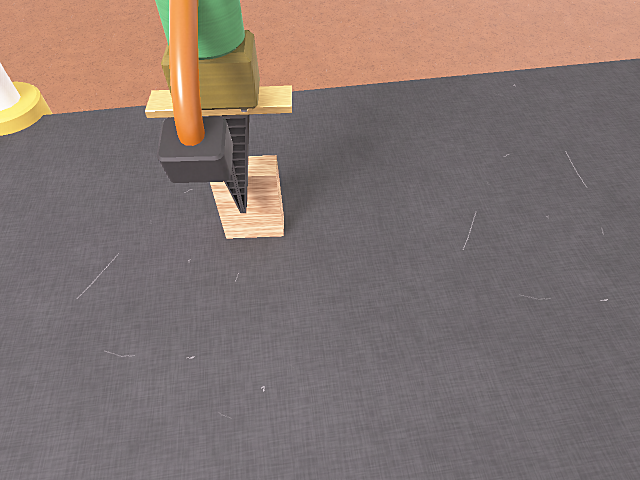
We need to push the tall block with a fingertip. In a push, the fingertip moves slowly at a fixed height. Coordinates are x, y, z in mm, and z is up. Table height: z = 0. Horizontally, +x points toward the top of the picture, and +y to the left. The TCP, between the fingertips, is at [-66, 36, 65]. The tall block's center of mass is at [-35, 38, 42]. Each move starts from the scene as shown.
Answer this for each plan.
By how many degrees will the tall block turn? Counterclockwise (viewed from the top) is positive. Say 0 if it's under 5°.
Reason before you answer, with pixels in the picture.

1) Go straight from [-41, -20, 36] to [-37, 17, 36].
Center of mass: [249, 199]
Path: [310, 207] to [272, 204]
The line of the push goes through the center of mass.
That leaves almost no lever to turn it.
Answer: 0

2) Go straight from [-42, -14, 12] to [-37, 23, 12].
Center of mass: [249, 199]
Path: [306, 224] to [268, 221]
The line of the push goes through the center of mass.
That leaves almost no lever to turn it.
Answer: 0
